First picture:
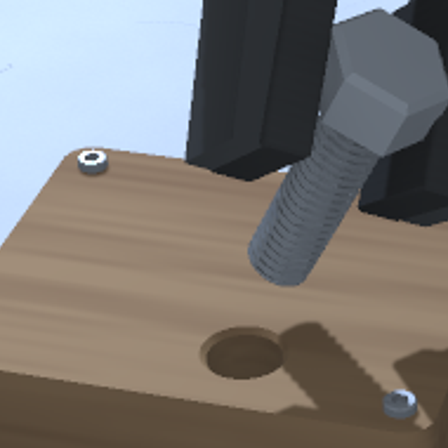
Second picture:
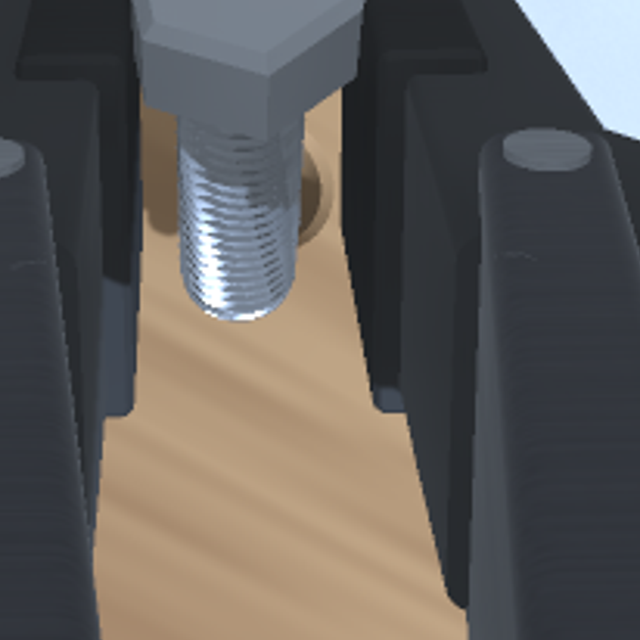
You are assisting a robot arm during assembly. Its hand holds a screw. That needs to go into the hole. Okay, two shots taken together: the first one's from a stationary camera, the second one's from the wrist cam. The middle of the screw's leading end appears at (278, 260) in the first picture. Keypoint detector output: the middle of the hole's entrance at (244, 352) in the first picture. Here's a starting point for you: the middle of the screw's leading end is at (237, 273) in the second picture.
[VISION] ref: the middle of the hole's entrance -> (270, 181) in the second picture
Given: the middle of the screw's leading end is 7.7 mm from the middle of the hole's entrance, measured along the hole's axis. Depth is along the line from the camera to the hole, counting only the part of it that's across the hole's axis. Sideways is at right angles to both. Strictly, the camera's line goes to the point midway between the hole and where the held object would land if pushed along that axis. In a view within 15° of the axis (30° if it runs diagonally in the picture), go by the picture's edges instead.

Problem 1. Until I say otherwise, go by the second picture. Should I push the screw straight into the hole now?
No. Swing the screw's tail end 27 degrees down in the image and 10 degrees away from the camera, pivoting on its tip. Move the screw 5.7 mm up in the image and 11.2 mm away from the camera. Then push it straight in.

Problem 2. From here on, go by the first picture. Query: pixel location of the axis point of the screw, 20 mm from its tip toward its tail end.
(330, 169)

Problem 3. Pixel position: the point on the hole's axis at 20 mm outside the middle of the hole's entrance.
(234, 230)

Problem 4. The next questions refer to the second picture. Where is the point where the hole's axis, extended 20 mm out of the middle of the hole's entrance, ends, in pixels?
(369, 124)

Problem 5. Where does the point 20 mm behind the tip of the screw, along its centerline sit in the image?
(240, 142)

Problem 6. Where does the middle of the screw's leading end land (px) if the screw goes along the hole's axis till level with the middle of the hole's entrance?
(203, 290)

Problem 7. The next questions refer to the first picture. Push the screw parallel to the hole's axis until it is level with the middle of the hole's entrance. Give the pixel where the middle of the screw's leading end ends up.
(280, 305)

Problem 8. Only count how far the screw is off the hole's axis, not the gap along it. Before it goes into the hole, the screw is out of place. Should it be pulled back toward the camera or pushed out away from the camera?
Pulled back
